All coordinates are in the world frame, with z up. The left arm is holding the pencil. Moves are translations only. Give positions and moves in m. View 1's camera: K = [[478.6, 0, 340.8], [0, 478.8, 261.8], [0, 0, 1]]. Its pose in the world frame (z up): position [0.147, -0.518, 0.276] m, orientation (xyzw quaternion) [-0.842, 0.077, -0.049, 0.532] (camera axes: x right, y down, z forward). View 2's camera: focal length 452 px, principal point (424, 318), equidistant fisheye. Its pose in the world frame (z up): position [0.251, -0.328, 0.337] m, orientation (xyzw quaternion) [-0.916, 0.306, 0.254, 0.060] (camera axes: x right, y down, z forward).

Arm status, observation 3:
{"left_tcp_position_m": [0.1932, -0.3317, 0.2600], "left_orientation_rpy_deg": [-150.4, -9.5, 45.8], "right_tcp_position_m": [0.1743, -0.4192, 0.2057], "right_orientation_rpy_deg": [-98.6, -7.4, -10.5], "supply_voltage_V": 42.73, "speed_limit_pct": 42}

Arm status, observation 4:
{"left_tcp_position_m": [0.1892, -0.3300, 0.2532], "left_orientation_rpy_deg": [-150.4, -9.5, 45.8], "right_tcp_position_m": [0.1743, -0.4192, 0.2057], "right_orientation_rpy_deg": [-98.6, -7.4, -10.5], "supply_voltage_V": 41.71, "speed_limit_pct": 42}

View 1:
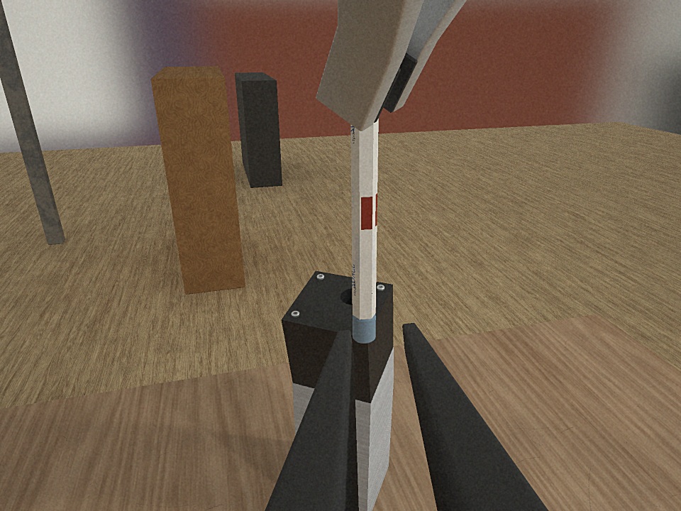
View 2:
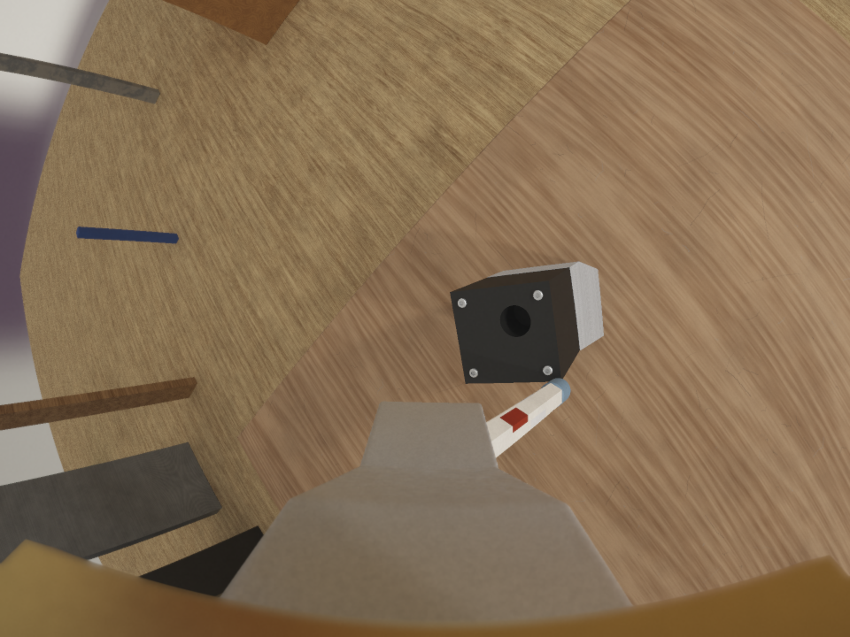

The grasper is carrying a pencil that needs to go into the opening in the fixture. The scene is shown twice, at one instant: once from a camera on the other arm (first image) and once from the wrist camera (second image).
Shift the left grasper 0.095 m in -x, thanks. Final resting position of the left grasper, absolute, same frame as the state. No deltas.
[0.0942, -0.3300, 0.2532]
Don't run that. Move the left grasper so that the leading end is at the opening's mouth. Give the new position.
[0.1914, -0.2946, 0.2561]
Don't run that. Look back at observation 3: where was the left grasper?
[0.1932, -0.3317, 0.2600]
